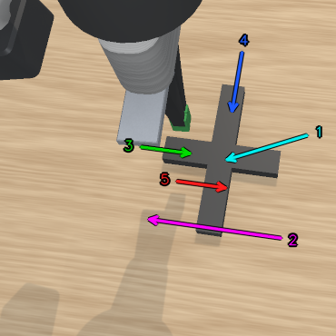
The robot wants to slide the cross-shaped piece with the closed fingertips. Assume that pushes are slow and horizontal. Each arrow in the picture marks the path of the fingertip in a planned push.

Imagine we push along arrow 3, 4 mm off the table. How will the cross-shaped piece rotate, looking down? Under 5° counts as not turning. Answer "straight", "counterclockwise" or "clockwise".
straight

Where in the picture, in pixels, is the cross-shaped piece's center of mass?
[221, 157]

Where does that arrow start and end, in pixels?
From [141, 147] to [189, 153]
